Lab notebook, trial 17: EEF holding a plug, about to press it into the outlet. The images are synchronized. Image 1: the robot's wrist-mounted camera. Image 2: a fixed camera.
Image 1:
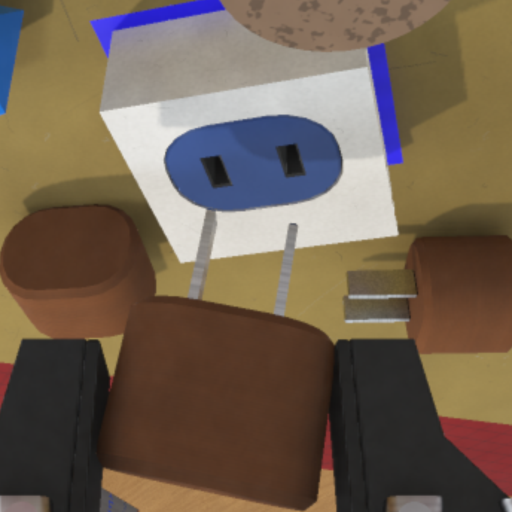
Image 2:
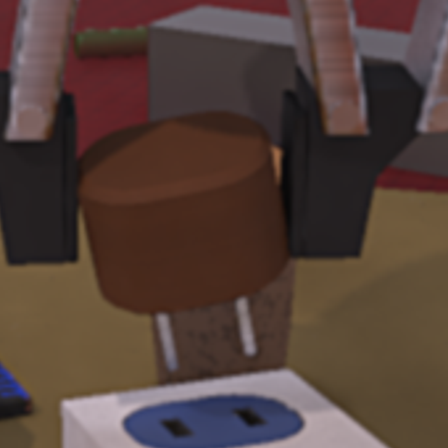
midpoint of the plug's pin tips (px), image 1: (252,221)
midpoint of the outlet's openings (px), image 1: (253,166)
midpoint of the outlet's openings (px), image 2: (213,422)
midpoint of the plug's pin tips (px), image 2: (209,351)
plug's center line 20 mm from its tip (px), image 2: (190,250)
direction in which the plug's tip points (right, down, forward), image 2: [0.18, 0.85, 0.50]
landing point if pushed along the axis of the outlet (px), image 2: (211,420)
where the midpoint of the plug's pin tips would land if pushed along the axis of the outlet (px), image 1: (251,163)

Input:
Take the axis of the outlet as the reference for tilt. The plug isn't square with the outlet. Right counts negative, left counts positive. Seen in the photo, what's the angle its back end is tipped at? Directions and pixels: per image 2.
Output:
8°

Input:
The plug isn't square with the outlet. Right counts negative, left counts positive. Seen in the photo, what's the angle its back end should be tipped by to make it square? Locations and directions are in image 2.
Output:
-8°

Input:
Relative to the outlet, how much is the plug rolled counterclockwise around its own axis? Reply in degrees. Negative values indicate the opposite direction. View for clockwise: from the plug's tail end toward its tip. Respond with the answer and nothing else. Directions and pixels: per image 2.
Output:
-15

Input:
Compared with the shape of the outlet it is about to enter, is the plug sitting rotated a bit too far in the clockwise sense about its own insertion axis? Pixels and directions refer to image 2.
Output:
Yes

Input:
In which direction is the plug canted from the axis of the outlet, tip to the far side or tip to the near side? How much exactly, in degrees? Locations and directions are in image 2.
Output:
17 deg to the far side

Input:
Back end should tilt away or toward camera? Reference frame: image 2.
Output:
away

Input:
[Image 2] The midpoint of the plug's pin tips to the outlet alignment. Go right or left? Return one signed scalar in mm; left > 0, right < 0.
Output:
-0.4
